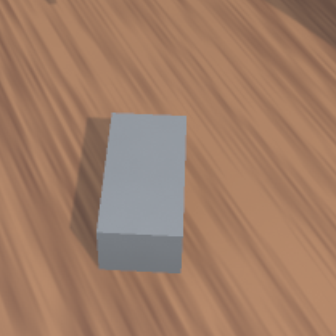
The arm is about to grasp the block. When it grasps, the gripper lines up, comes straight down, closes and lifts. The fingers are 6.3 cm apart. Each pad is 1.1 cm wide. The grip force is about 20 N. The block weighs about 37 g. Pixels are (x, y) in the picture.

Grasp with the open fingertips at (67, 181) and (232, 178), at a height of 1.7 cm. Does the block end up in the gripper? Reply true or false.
true
